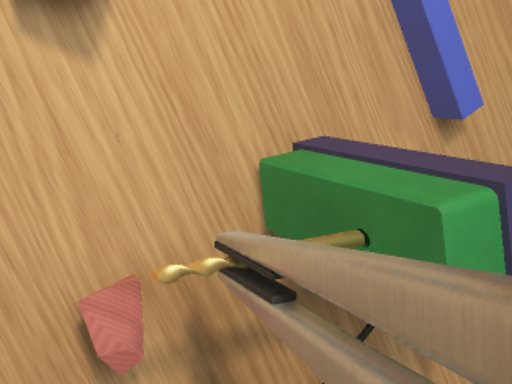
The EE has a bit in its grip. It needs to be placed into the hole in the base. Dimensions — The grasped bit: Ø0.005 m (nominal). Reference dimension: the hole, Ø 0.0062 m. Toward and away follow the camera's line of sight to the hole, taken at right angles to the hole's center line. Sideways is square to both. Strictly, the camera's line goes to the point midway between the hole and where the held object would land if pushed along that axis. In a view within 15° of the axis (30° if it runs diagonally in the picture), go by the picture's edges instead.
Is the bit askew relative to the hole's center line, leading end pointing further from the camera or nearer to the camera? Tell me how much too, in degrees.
3° further
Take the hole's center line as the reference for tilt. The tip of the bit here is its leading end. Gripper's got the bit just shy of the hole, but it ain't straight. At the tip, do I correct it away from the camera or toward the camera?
Toward
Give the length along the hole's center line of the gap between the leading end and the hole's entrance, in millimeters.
3
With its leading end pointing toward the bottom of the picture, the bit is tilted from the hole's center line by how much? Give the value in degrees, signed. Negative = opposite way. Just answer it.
5
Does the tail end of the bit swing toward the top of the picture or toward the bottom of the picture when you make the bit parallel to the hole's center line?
Down
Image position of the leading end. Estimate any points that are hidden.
(359, 237)
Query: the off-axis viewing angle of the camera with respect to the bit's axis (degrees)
45
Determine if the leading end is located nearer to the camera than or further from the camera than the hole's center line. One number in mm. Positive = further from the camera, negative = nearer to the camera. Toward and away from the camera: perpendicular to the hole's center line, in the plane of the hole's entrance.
-2
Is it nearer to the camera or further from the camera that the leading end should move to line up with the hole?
Further
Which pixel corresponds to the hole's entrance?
(361, 238)
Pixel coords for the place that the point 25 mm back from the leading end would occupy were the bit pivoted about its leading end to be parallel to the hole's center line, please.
(297, 257)
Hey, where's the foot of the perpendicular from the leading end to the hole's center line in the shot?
(354, 240)
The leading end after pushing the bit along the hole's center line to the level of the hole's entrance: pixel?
(366, 235)
